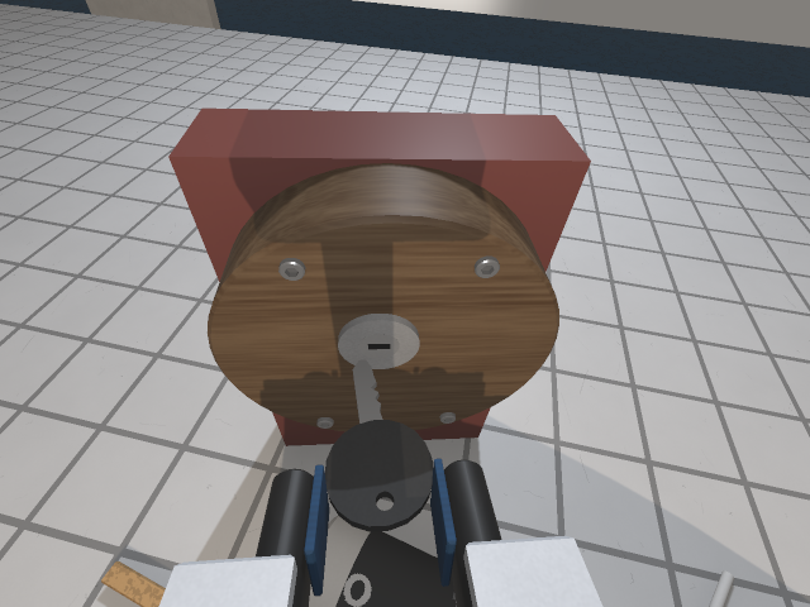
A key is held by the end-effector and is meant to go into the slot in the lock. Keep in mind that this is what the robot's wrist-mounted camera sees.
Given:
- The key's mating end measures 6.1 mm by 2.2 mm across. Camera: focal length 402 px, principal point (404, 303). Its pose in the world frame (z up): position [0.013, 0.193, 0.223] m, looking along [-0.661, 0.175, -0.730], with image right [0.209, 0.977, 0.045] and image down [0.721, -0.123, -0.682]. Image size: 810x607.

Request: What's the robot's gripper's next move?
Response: Tilt the key's rear end 7° left and 5° farther from the camera, pivoting on its tip. Move the key 5.0 mm right and 1.4 mm closer to the camera. Then guide it straight in.
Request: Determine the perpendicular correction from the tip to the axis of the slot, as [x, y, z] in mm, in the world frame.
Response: [0.7, 4.9, 1.3]
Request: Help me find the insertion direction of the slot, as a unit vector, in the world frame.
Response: [-0.99, 0.14, 0.00]
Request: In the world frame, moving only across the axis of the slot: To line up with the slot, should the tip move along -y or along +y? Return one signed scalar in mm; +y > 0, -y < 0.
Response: 4.9
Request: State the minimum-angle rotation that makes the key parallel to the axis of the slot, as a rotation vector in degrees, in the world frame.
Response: [1, 4, -8]
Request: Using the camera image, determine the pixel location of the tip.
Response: (362, 362)
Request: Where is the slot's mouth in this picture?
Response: (379, 346)
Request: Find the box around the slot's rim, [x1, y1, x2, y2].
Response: [367, 343, 390, 349]
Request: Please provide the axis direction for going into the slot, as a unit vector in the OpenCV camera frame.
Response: [-0.07, -0.73, 0.68]
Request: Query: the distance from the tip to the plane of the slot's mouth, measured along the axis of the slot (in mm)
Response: 4.5 mm
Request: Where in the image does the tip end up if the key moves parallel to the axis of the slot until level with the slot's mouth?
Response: (362, 349)
